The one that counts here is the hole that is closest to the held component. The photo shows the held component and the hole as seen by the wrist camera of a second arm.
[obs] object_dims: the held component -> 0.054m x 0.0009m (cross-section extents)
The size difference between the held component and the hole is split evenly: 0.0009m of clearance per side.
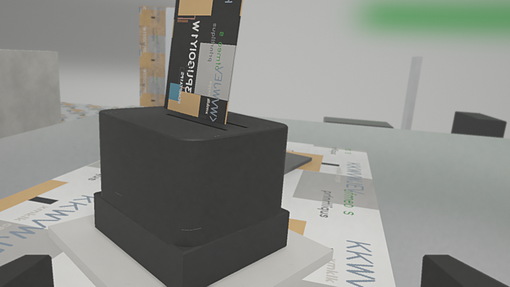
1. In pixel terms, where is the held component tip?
(192, 115)

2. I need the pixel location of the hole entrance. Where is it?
(194, 121)

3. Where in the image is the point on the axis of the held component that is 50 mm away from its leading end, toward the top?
(203, 26)

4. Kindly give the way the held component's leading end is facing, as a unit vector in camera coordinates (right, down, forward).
[-0.15, 0.97, 0.17]

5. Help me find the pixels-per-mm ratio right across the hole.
1.8

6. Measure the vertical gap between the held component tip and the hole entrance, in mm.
3.1 mm

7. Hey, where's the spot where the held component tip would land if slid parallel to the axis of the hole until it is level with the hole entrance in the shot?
(192, 121)

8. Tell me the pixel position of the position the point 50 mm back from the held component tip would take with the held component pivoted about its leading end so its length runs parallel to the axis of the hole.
(194, 24)

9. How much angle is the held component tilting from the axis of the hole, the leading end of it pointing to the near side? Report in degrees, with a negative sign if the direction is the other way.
+3

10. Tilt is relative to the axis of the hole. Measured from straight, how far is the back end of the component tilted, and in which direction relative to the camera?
3°, away from the camera

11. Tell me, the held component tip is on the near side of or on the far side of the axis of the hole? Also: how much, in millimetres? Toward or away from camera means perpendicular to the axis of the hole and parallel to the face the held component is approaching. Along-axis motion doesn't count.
Can't tell exactly from this view: somewhere between 6.0 mm to the near side and 8.0 mm to the far side. I'd look again from closer, or from another side.

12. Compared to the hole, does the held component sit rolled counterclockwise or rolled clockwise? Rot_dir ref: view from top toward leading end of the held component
counterclockwise

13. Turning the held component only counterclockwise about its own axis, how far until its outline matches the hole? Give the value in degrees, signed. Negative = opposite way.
-3

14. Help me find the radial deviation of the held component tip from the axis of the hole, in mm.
1.7 mm
